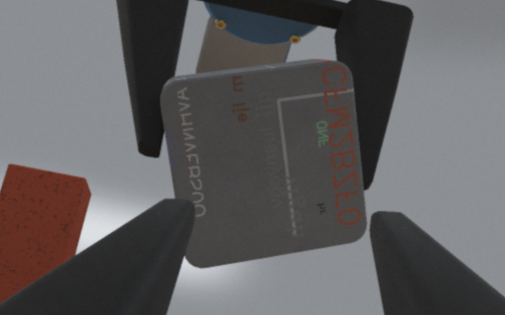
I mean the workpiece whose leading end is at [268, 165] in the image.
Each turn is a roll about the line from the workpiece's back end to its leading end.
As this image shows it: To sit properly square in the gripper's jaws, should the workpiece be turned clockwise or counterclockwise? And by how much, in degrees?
clockwise, 18 degrees
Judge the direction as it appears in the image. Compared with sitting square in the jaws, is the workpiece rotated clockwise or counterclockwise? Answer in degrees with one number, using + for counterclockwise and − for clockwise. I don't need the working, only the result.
18
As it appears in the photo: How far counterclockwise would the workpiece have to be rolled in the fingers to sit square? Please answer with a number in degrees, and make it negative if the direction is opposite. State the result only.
-18
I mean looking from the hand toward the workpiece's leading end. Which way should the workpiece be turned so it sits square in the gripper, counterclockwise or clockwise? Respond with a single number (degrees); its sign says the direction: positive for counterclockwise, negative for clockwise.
18
